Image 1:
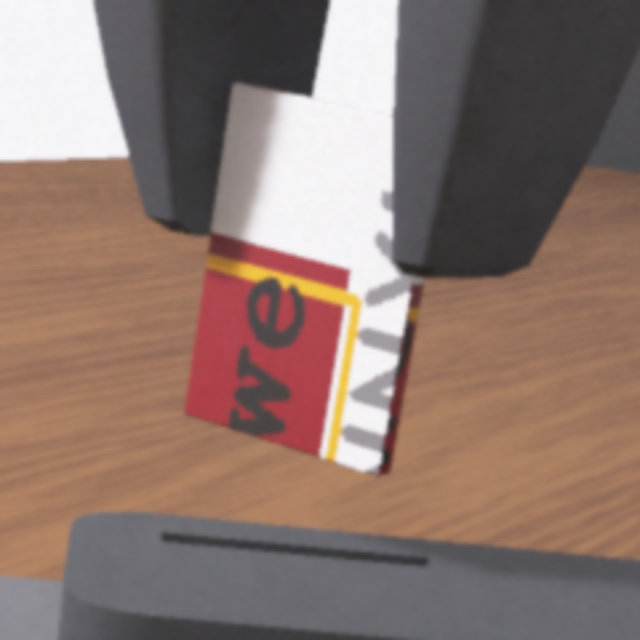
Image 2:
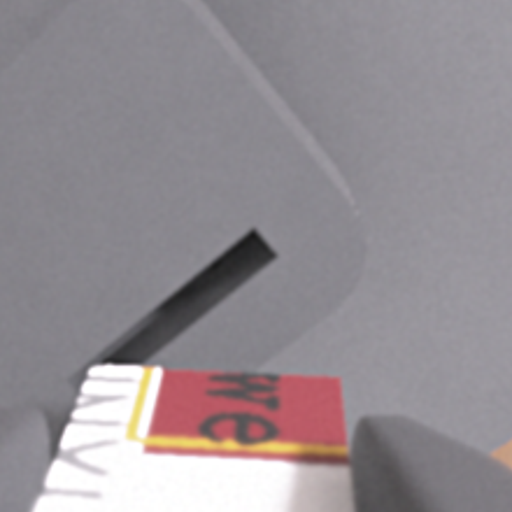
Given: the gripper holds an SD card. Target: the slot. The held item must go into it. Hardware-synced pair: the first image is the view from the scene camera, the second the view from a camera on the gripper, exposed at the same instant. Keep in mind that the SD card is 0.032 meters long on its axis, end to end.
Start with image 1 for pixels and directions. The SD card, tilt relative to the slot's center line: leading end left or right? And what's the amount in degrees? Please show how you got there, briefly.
Leading end at [284, 444]
30 mm back along its center line: [336, 127]
If it were straight, that would be at [319, 124]
The difference has a component of 16.6 px right
At about 10.82 px/mm, that's 16.6 / 10.82 = 1.5 mm
Its back end leans asin(1.5 / 30) = 3° that way, so its leading end points left
Answer: left, 3°
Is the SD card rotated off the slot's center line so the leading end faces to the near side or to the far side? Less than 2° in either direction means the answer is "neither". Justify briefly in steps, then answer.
If it were straight, the SD card would be seen about 80° from end-on
It's seen about 79° from end-on
Its back end leans 80 - 79 = 1° to the near side, so its leading end points to the far side
Answer: neither
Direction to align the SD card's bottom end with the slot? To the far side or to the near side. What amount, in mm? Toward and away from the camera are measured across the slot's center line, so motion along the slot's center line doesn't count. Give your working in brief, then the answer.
Image 1: leading end at [284, 444], slot at [296, 549]
Image 2: leading end at [214, 380], slot at [168, 320]
Let g be the gap along the axis, d the offset away from image 1's camera, and s the offset to the right in image 1
s ≈ -2.3 mm
In image 1 it looks 10.0 mm out along the axis: 0.97 g + 0.22 d = 10.0
In image 2 it looks 5.2 mm across the axis (right is positive): 0.69 d - 0.72 s = 5.2
Solving: g = 9.1 mm, d = 5.1 mm
Answer: near side, 5.1 mm
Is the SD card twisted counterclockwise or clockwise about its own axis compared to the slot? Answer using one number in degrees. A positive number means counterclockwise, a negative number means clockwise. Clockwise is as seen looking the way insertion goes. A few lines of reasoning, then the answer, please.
Across its leading end, its midline runs from [190, 413] to [383, 475]
Matched to the slot, that would run from [160, 425] to [406, 462]
So it's rolled about 41° clockwise
Answer: -41
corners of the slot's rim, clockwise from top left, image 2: [66, 380], [254, 226], [279, 256], [91, 405]
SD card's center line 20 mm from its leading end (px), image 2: [200, 482]
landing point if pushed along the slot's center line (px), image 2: [215, 346]
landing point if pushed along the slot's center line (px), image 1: [274, 535]
